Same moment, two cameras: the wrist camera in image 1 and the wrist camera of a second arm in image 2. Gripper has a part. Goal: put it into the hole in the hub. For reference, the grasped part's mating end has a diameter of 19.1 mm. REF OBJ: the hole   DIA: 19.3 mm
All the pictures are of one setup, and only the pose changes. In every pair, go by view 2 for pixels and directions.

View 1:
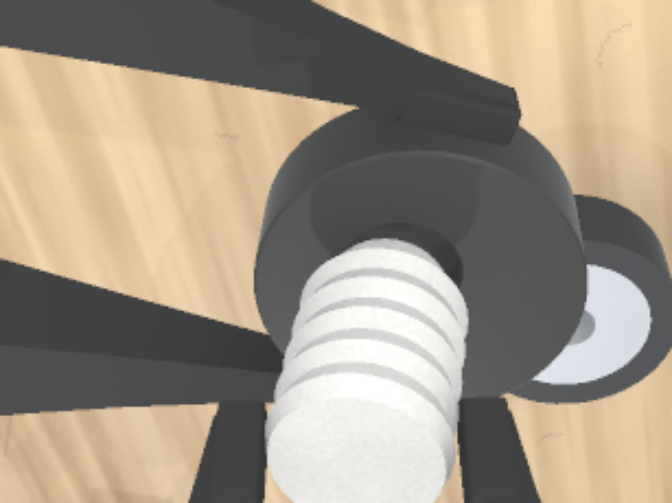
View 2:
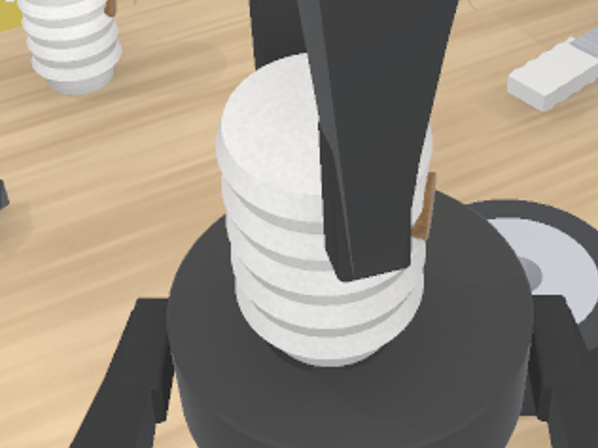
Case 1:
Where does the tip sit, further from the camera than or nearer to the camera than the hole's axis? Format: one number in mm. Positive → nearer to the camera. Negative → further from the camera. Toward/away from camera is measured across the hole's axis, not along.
1.8
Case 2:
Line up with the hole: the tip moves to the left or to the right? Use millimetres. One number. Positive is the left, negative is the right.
0.4
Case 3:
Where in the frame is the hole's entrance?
(328, 316)

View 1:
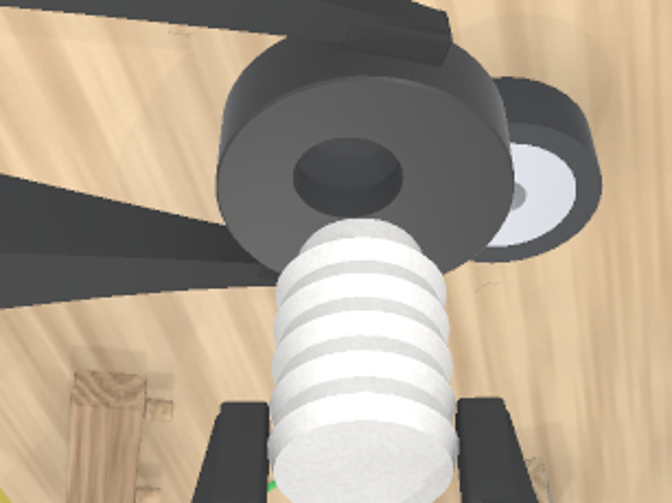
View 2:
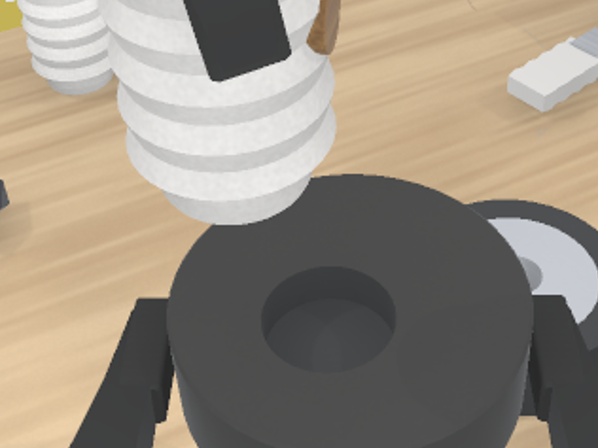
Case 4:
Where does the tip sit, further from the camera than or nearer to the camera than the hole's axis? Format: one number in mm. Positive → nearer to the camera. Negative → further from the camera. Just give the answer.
0.1
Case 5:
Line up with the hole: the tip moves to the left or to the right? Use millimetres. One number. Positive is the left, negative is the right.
-10.5
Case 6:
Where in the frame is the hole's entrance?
(328, 316)

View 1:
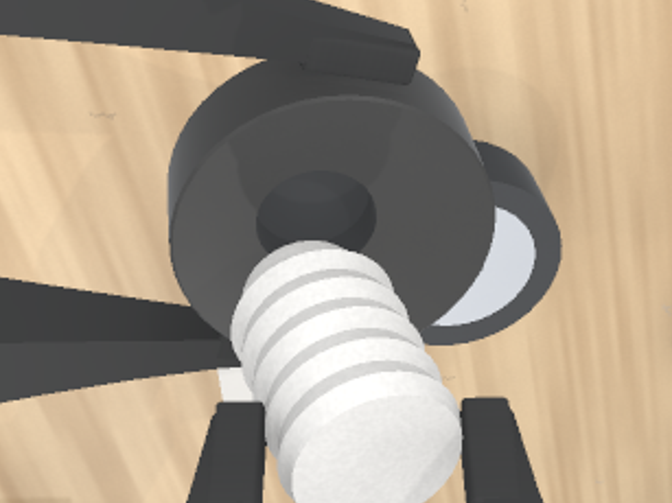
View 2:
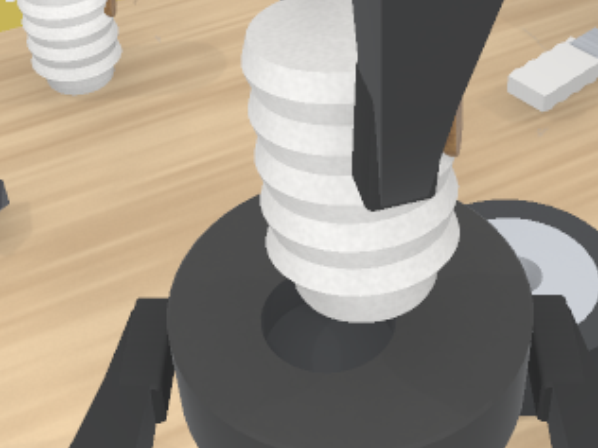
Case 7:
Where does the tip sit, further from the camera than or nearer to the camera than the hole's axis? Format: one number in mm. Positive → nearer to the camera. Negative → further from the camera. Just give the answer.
2.5
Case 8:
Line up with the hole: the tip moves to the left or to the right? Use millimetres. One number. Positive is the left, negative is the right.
5.3
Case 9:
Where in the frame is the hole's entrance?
(328, 316)

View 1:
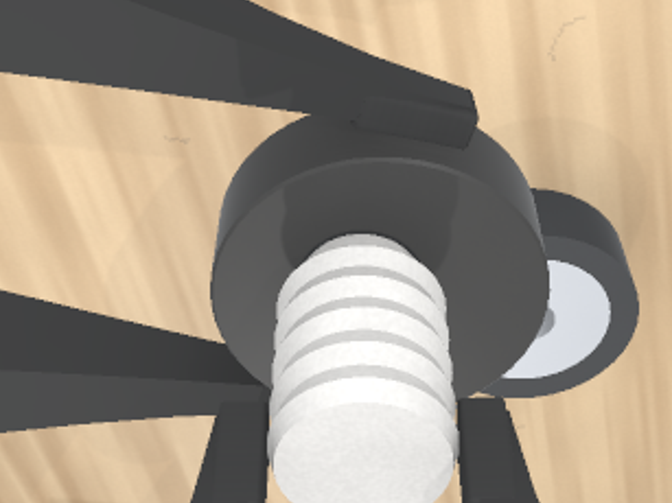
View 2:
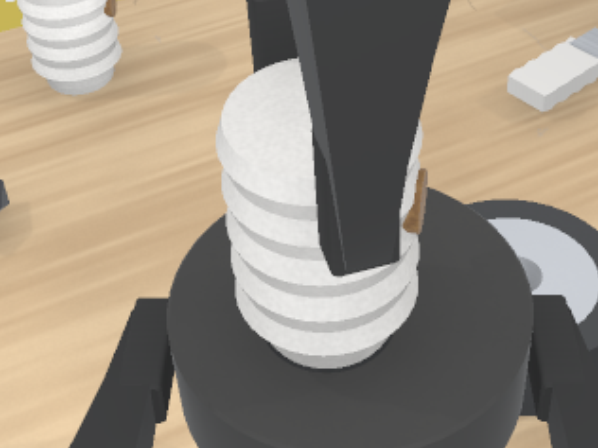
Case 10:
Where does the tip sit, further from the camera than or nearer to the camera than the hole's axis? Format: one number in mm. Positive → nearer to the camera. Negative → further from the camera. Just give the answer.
0.0
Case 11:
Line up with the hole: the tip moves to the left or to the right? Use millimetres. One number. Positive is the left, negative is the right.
0.0
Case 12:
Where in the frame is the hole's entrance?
(328, 316)

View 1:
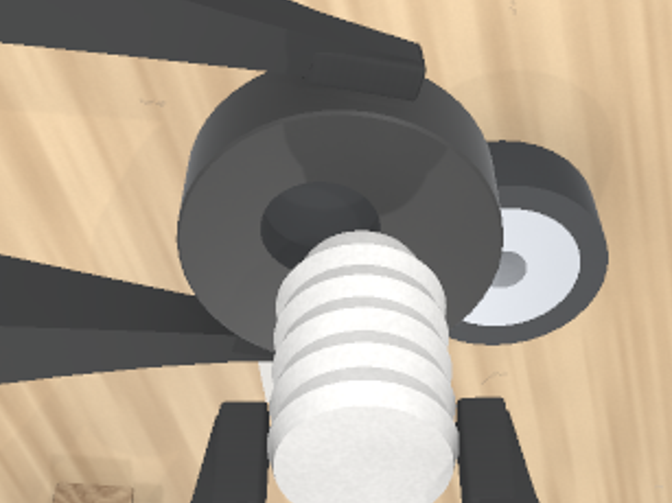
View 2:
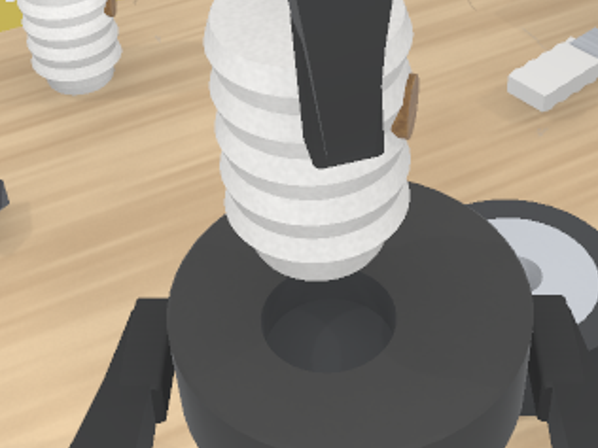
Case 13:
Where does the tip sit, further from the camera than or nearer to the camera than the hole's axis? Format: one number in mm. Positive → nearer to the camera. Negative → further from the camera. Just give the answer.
-6.3
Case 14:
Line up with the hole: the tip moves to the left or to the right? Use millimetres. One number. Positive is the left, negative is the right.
-0.7
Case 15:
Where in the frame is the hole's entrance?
(328, 316)

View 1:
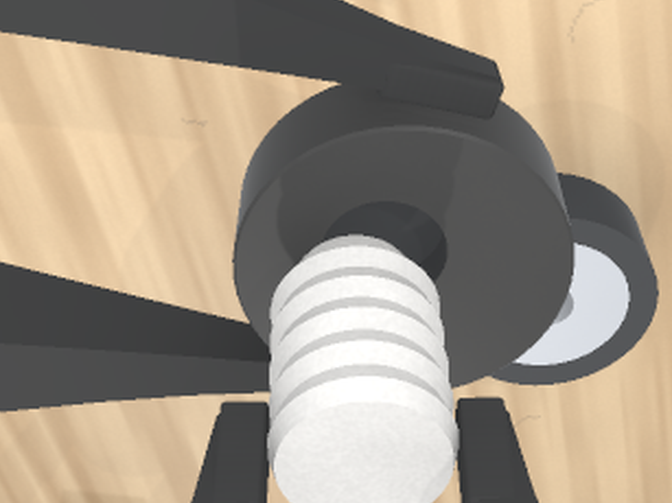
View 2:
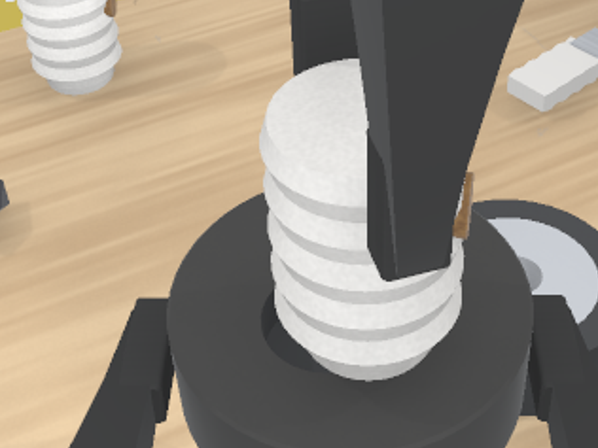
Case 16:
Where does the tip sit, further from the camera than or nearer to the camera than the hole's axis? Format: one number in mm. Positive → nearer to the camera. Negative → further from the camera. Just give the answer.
3.4
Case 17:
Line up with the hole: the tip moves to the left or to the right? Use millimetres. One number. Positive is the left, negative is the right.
5.6
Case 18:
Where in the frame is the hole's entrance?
(328, 316)
